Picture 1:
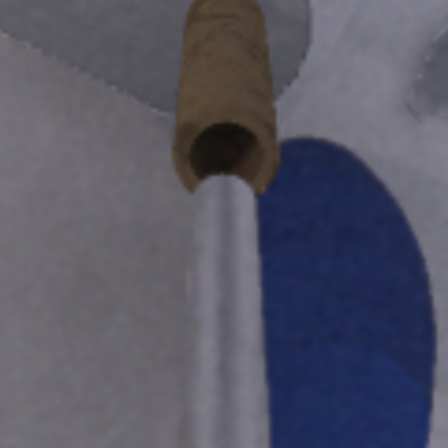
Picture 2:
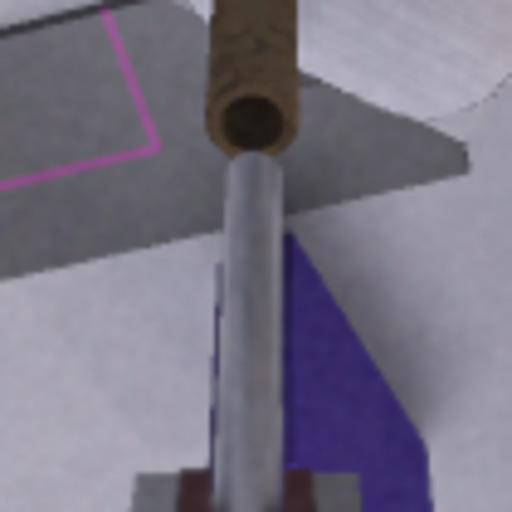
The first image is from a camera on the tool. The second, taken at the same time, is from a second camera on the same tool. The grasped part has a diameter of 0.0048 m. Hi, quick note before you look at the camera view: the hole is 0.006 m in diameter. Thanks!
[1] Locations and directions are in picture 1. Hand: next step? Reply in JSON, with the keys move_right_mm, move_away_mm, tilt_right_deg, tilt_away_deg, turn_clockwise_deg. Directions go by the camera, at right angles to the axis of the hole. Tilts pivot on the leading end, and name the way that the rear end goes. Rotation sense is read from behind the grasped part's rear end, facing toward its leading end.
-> {"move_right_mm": 0.2, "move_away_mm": 0.0, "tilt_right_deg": 0, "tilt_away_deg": 0, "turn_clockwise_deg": 0}
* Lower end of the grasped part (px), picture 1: (223, 204)
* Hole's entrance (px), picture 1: (226, 156)
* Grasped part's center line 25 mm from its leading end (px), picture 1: (223, 417)
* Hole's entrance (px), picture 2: (251, 123)
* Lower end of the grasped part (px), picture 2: (253, 175)
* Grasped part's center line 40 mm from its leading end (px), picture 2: (247, 493)
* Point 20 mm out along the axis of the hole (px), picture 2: (248, 252)
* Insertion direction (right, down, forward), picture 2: [0.00, -0.68, 0.74]
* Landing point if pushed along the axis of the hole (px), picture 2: (254, 123)
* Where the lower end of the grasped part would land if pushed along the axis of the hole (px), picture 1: (223, 156)
